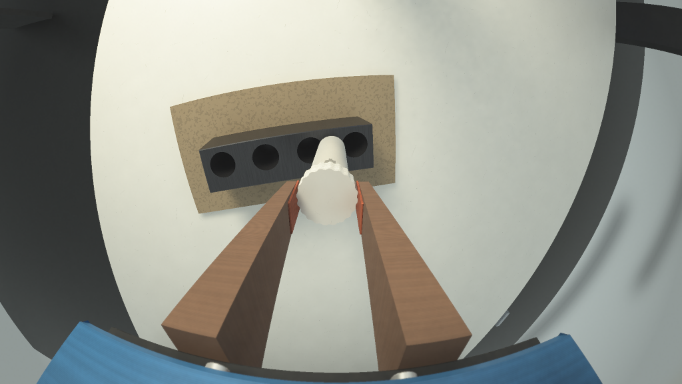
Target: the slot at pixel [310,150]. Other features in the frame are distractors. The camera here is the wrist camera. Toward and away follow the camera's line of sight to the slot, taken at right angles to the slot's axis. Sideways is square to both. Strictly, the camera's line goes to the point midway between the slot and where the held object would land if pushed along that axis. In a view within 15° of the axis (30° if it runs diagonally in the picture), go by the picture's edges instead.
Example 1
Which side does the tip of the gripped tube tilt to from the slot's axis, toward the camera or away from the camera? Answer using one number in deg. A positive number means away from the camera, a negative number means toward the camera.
7
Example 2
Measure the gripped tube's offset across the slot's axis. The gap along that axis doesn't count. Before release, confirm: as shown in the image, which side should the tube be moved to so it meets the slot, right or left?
Left
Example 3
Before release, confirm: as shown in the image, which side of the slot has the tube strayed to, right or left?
Right
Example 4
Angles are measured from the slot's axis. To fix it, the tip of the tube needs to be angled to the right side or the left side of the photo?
It needs to be angled to the left side.
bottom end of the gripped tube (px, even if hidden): (331, 148)
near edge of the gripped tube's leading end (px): (326, 138)
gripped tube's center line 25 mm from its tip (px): (331, 154)
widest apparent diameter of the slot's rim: 27 px
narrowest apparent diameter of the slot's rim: 26 px
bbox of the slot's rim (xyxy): [297, 137, 324, 163]
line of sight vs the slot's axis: 16°
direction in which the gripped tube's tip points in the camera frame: [-0.02, -0.37, 0.93]
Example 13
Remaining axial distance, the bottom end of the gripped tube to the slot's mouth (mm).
Unclear from this far: probably 0 to 10 mm. A closer look would settle it.
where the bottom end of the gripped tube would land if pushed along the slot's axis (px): (330, 147)
